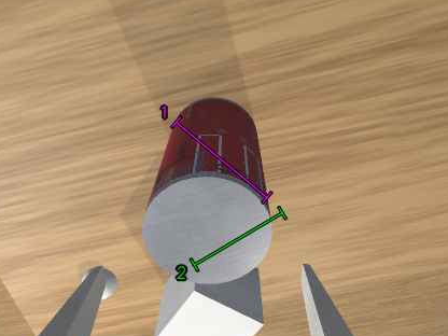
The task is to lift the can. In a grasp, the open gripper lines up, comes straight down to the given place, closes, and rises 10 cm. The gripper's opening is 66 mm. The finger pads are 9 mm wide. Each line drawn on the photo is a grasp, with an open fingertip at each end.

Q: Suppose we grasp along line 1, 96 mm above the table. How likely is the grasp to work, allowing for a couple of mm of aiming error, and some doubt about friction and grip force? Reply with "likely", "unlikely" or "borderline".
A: unlikely
